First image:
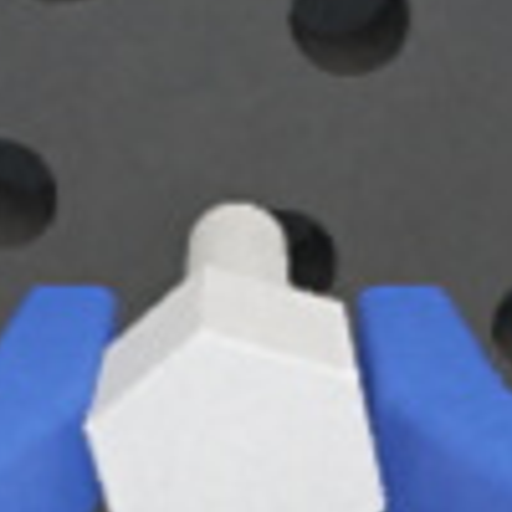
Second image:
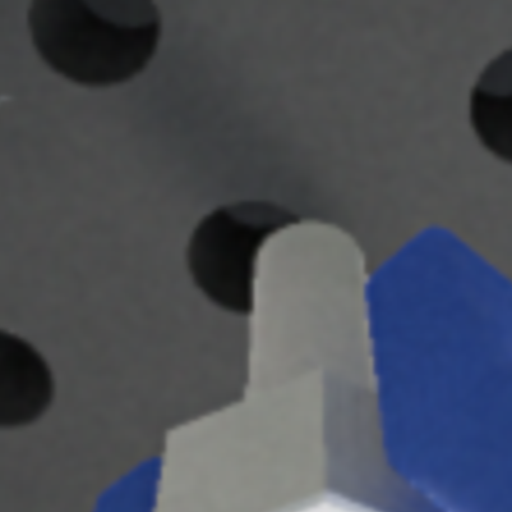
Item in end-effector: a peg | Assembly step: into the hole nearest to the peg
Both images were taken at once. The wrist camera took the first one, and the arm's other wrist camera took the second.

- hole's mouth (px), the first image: [279, 265]
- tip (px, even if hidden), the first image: [236, 247]
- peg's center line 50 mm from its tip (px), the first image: [236, 451]
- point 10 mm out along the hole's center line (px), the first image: [283, 299]
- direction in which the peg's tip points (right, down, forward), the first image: [-0.01, -0.18, 0.98]
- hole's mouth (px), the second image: [251, 259]
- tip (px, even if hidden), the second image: [309, 265]
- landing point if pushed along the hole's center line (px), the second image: [310, 251]
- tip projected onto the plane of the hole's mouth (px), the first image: [236, 237]
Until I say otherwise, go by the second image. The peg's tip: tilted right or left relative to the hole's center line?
left
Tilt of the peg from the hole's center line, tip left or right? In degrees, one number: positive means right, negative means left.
-2
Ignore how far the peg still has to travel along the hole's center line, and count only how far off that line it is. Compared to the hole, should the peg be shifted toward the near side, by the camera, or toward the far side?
Toward the far side, 1.7 mm.
